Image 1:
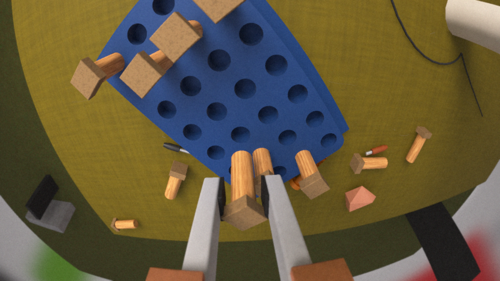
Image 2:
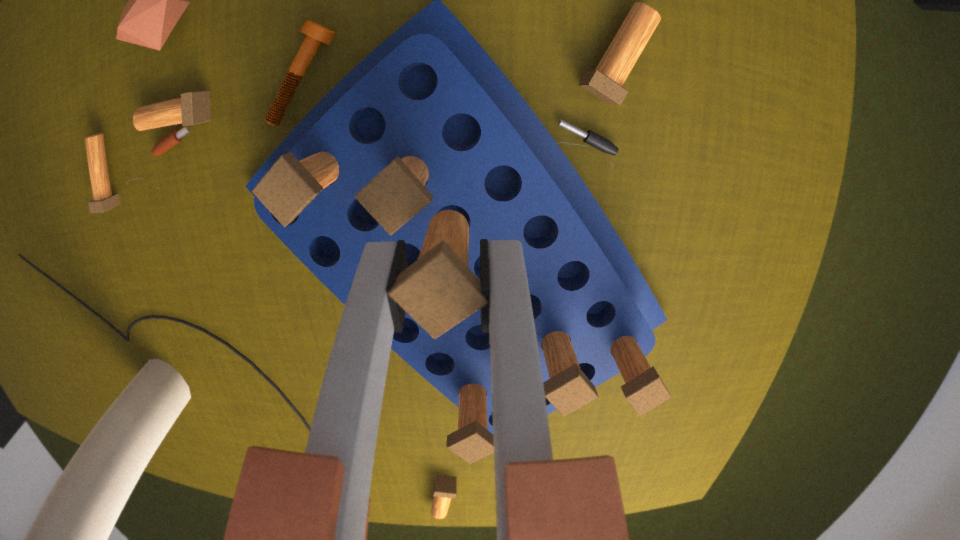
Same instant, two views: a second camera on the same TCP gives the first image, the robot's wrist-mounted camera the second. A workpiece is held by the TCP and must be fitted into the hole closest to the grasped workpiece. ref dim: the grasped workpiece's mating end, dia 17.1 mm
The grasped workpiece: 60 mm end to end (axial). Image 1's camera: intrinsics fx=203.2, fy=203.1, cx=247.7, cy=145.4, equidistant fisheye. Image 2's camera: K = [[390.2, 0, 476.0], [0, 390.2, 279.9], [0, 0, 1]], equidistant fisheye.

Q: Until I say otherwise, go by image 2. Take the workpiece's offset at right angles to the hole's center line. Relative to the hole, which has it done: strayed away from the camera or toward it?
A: toward
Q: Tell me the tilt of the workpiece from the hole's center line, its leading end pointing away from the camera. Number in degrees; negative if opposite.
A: 0
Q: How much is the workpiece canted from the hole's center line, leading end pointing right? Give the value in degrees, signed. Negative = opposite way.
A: 0
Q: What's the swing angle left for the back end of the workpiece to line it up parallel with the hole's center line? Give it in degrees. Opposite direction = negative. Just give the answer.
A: 0
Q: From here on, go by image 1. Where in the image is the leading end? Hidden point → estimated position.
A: [241, 157]
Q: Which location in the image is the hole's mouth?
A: [240, 134]
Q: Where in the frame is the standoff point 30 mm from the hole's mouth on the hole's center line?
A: [241, 155]
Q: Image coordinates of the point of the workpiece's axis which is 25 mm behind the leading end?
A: [242, 179]
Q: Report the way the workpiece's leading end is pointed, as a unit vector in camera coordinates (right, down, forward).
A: [-0.05, -0.59, 0.81]
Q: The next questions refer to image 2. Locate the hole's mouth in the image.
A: [452, 222]
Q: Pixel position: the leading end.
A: [448, 228]
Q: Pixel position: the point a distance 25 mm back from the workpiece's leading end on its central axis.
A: [445, 250]
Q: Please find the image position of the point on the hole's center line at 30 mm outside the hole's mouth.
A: [448, 245]
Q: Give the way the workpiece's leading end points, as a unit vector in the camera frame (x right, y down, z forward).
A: [-0.01, -0.45, 0.89]
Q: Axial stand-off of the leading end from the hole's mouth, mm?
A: 26 mm
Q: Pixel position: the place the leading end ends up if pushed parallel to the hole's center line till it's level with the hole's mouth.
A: [451, 210]
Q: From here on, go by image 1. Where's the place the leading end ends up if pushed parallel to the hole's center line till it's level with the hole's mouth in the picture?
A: [240, 140]
